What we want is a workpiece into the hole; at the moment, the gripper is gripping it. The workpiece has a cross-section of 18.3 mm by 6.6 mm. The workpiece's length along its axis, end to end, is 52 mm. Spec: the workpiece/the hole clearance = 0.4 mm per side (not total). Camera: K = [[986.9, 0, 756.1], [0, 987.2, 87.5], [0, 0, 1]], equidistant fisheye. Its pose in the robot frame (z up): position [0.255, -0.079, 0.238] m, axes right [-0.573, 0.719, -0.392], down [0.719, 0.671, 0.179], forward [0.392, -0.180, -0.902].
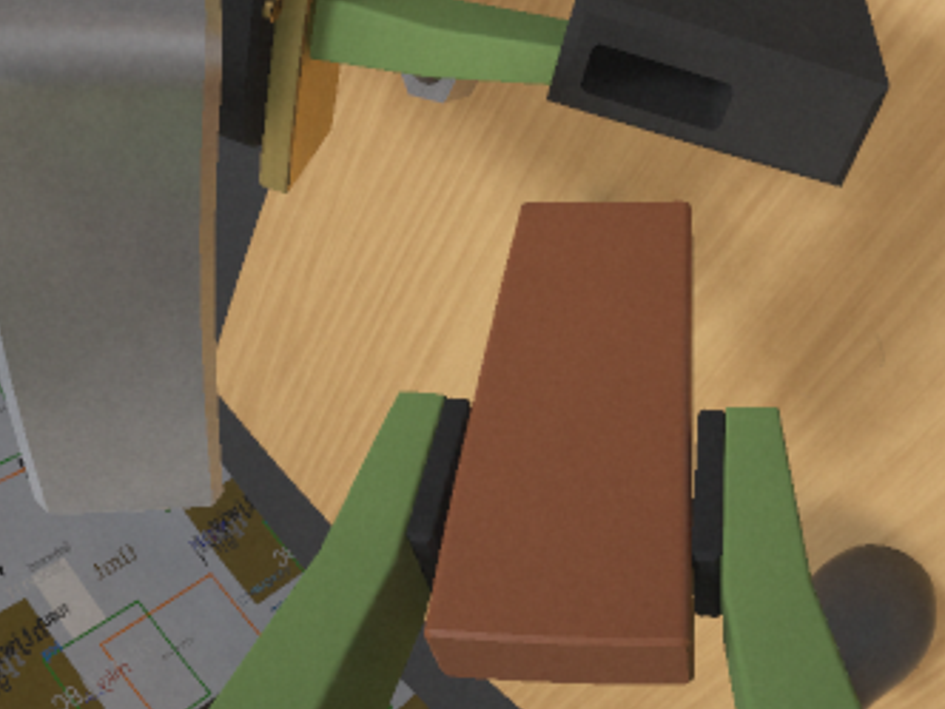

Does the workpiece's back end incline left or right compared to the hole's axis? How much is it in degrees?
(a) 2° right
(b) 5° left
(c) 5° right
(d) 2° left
a
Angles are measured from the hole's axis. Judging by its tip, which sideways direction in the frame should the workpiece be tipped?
Right
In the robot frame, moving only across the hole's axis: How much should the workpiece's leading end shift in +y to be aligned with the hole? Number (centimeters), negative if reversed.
0.2
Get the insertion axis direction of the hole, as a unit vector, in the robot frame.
[0.00, -0.50, -0.87]
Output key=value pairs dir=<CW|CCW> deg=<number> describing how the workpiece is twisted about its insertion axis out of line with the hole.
dir=CCW deg=19
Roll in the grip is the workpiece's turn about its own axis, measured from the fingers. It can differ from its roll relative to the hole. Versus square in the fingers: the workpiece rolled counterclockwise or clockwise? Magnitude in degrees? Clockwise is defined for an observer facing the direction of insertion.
0°
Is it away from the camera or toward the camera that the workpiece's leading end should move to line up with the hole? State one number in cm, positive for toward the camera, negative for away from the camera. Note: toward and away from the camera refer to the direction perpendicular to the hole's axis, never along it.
0.3
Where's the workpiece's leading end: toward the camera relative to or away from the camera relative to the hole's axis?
away
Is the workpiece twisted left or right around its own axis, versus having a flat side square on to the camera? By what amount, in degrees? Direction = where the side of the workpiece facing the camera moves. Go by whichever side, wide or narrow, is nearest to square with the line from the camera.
left, 10°
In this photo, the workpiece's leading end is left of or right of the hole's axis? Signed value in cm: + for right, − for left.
-0.3
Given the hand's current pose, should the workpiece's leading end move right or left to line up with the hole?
right
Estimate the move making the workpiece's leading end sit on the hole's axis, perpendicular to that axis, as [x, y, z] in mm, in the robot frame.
[-3.6, 1.6, -0.9]
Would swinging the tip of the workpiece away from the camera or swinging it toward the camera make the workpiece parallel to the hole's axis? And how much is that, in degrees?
toward, 2°
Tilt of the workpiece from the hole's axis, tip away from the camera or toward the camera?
away
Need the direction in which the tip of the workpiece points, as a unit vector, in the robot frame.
[0.04, -0.51, -0.86]
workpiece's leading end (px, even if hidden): (607, 225)
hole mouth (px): (657, 88)
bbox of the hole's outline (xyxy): [578, 41, 736, 132]
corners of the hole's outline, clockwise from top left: (593, 41), (736, 85), (717, 132), (578, 90)
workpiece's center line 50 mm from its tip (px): (562, 638)
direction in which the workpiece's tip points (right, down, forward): [-0.05, -0.47, 0.88]
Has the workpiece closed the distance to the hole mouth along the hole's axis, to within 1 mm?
no
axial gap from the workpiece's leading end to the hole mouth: 2.7 cm
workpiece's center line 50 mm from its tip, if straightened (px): (539, 644)
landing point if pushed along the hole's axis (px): (630, 101)
